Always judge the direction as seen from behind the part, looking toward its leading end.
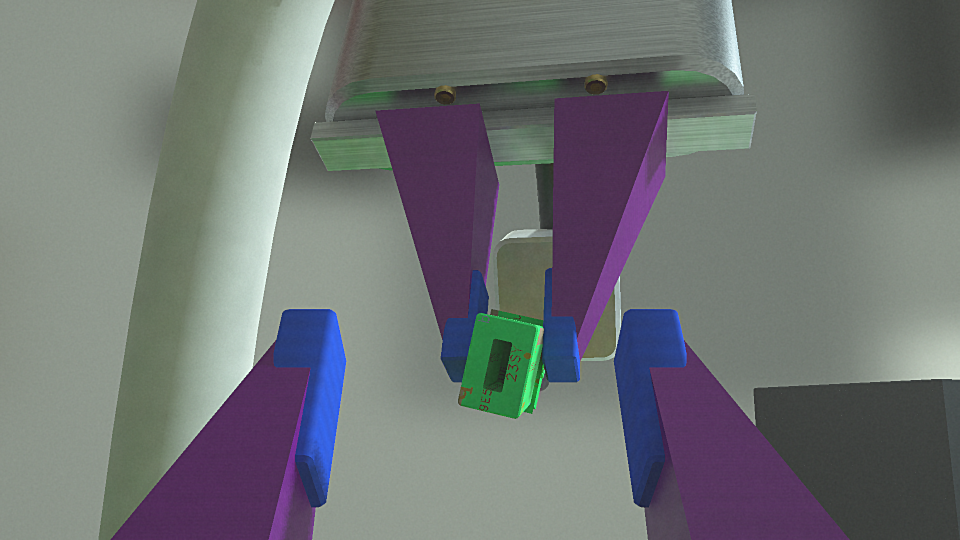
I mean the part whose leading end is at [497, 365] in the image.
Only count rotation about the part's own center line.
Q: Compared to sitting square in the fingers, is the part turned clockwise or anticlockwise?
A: Anticlockwise
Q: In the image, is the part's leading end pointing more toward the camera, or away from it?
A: Toward
